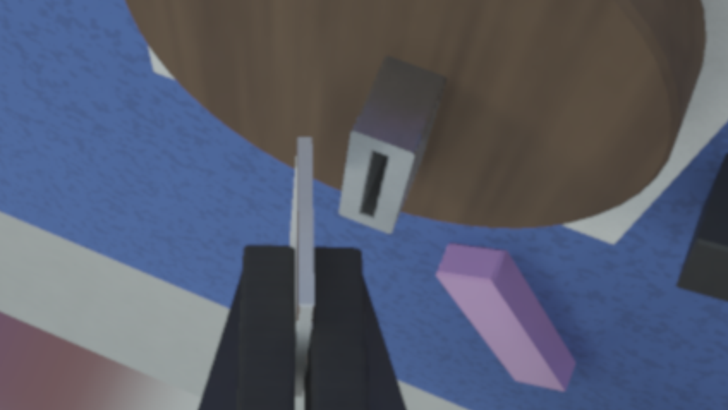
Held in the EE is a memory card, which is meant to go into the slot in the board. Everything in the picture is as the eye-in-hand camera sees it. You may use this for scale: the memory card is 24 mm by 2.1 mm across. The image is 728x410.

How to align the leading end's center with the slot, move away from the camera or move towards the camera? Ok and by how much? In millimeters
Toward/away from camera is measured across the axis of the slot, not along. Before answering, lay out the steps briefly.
Leading end at [300, 190], slot at [373, 187]
Gap along the axis ≈ 6.2 mm
Pushed straight in, it lands at [314, 158]
Its miss has a component of 3.3 px towards the camera
Scale that way ≈ 2.59 px/mm
Offset = 3.3 / 2.59 = 1.3 mm
Answer: away, 1.3 mm

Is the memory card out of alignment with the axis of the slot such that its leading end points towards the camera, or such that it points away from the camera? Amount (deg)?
away, 22°

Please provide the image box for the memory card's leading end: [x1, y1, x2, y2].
[289, 135, 311, 238]

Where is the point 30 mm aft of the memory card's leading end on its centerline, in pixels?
[300, 343]

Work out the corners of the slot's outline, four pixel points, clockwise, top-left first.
[372, 150], [388, 156], [373, 218], [359, 213]

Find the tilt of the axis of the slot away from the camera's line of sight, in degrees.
65°

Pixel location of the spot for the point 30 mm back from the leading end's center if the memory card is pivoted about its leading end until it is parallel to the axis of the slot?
[225, 355]

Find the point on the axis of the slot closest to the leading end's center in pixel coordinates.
[359, 219]

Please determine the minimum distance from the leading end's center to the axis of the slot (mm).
10.8 mm
